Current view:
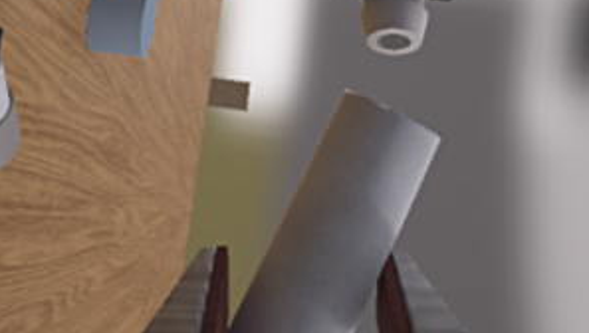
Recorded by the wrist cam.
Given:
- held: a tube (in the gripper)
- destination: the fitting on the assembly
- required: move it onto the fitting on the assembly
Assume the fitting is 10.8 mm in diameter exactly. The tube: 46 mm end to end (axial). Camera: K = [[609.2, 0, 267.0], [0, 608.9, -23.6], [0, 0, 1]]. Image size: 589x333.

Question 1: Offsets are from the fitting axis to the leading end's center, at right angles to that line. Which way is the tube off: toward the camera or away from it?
Away from the camera, 4.0 mm.
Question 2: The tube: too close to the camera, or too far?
Too far
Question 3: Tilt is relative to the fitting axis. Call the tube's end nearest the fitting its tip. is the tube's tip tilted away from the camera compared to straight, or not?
no
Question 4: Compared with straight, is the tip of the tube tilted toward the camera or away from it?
The tip is tilted 17° toward the camera.
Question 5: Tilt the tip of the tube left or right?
Left
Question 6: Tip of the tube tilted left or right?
Right
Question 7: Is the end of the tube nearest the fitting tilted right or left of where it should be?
right
